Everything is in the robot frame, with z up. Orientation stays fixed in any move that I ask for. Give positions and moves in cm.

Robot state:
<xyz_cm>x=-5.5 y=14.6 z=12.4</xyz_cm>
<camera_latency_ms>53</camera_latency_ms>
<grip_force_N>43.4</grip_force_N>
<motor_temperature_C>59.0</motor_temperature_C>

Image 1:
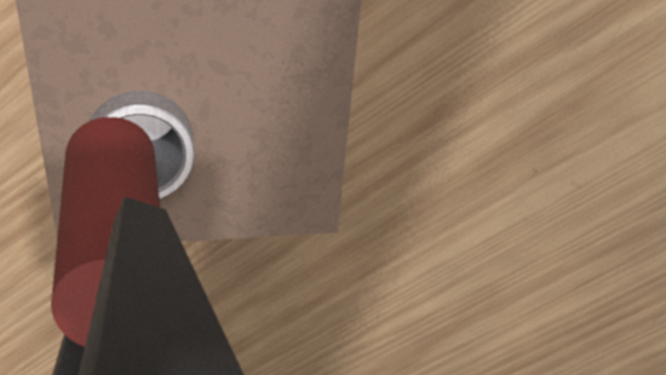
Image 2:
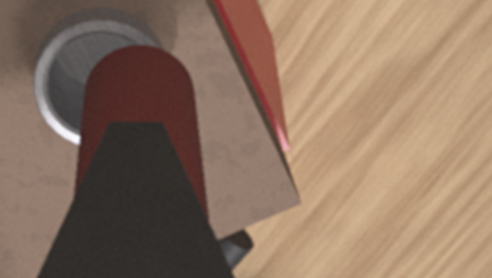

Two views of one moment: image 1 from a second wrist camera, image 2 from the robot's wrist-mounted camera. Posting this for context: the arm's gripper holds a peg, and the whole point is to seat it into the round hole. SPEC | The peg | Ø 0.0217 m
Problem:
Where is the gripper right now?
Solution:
x=-5.5 y=14.6 z=12.4
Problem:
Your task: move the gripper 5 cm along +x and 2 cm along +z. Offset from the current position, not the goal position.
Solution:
x=5.0 y=0.0 z=2.0
